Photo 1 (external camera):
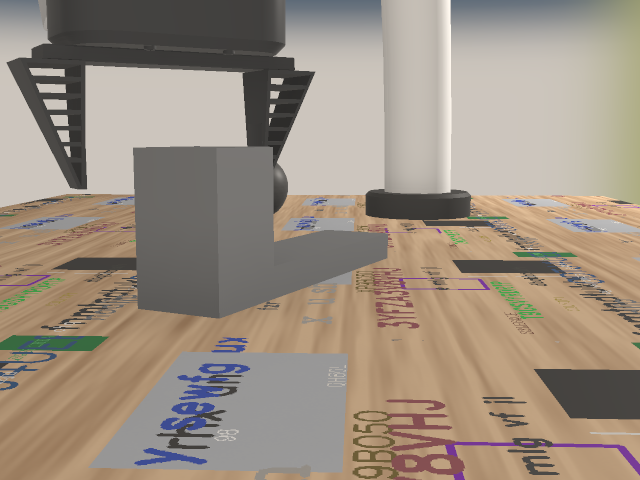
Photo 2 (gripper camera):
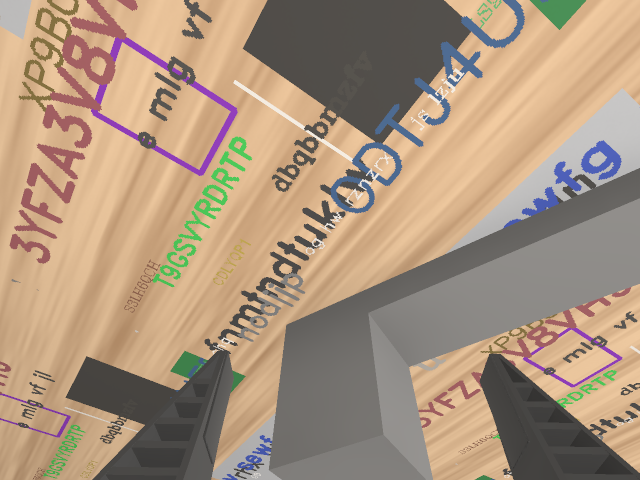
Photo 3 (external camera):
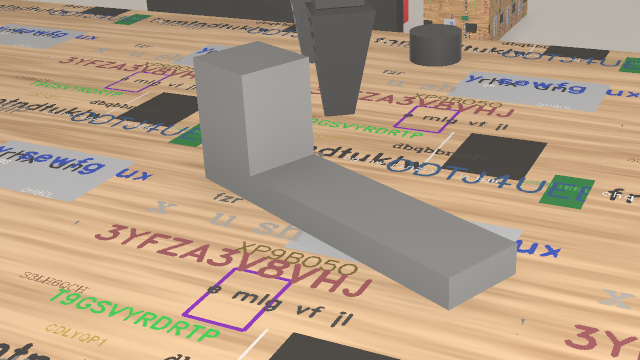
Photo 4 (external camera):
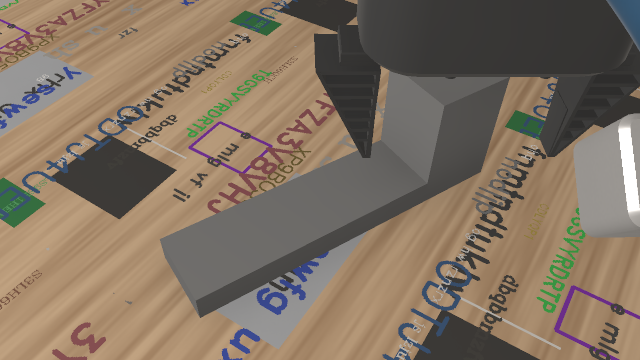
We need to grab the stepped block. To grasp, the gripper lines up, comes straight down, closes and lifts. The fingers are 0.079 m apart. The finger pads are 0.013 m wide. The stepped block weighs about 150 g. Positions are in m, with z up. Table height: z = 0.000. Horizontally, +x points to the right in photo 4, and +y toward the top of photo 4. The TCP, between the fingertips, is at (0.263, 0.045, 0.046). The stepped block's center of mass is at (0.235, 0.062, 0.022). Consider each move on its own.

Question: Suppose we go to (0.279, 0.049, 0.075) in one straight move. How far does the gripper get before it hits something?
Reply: All the way

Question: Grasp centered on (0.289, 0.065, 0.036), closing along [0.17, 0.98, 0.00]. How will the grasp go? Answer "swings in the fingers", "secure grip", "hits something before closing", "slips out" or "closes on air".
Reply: slips out

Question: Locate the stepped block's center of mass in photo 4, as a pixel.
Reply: (384, 159)

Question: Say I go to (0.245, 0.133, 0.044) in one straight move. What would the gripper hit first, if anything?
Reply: Nothing

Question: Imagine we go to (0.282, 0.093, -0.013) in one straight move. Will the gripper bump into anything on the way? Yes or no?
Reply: Yes

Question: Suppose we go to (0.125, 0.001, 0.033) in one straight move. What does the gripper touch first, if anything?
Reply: Nothing
